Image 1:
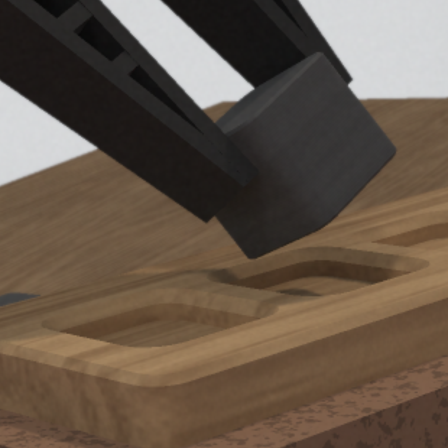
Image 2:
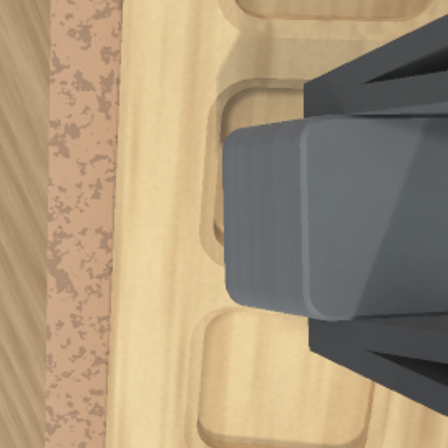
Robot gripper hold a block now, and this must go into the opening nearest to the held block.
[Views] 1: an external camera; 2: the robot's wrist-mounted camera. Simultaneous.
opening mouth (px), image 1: [317, 270]
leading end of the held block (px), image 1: [323, 206]
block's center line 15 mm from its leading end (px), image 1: [268, 135]
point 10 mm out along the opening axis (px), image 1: [313, 211]
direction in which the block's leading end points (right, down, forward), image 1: [0.62, 0.78, 0.09]
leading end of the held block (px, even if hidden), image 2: [303, 215]
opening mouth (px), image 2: [312, 181]
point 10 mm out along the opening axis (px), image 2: [319, 210]
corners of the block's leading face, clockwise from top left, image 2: [223, 131], [378, 129], [381, 296], [227, 302]
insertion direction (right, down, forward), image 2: [0.20, -0.41, 0.89]
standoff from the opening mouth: 11.0 mm
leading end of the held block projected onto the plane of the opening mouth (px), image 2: [297, 183]
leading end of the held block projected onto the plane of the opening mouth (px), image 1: [327, 270]
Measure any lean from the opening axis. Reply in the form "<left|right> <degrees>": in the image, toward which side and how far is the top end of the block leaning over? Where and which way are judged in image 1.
left 33
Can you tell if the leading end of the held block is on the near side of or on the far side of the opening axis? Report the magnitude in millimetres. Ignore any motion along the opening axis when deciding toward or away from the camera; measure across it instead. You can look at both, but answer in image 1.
1.1 mm to the near side
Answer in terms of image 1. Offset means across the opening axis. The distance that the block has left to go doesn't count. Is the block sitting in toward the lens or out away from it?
in
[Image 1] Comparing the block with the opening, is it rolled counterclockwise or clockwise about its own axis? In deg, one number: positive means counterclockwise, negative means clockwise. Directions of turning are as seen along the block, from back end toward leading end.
0
